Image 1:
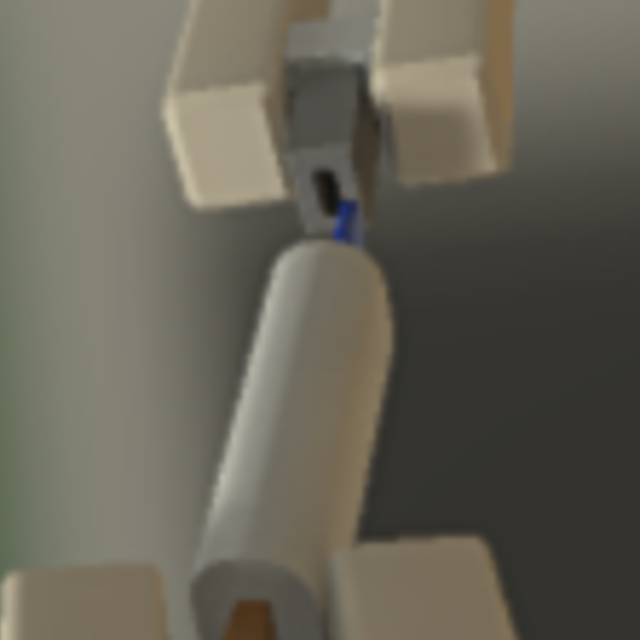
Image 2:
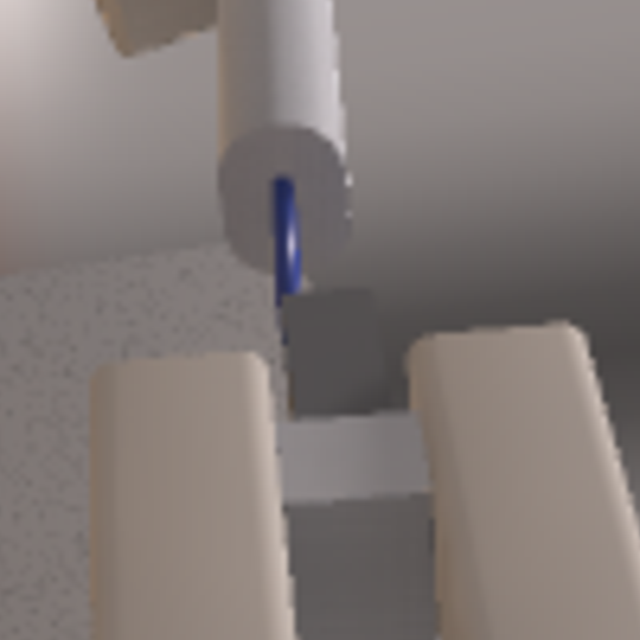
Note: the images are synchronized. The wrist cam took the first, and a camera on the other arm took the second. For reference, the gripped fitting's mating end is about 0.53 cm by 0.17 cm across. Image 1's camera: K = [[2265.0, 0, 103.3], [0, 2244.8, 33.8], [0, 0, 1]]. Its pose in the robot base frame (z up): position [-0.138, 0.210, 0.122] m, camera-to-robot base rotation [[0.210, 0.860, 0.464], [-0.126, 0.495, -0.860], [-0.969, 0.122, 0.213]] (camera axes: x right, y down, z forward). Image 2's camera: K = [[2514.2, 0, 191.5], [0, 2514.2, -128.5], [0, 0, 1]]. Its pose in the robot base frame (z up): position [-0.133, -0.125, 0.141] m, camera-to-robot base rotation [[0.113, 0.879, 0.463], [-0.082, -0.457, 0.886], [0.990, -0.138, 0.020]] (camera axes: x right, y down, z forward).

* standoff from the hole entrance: 4 mm
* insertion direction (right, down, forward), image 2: [0.04, 0.46, -0.89]
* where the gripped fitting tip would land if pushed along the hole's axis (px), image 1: (356, 198)
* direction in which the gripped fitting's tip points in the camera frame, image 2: [0.00, 0.49, -0.87]
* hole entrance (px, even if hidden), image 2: (329, 343)

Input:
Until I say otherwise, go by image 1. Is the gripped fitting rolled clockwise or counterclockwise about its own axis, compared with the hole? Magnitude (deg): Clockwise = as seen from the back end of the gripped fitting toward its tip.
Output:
3° clockwise
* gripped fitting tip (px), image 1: (353, 220)
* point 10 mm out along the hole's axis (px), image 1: (319, 250)
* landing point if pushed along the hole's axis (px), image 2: (294, 357)
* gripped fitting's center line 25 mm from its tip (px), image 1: (318, 374)
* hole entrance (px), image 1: (328, 192)
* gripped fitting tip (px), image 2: (290, 324)

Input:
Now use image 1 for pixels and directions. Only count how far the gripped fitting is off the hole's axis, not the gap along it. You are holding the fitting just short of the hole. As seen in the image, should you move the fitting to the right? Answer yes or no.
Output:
No

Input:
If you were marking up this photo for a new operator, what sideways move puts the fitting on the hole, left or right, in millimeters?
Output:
Left, 3 mm
